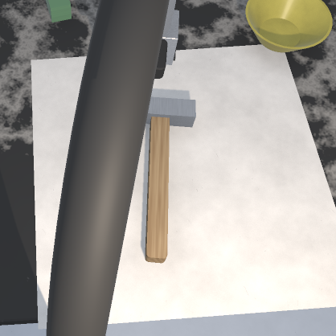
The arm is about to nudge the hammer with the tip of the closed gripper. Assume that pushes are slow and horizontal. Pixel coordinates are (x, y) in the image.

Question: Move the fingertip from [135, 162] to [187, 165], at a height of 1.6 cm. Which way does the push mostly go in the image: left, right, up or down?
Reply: right

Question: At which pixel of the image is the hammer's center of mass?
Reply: [162, 119]

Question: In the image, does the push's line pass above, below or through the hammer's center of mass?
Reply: Below it

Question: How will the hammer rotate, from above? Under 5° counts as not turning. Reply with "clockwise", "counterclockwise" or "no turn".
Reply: counterclockwise
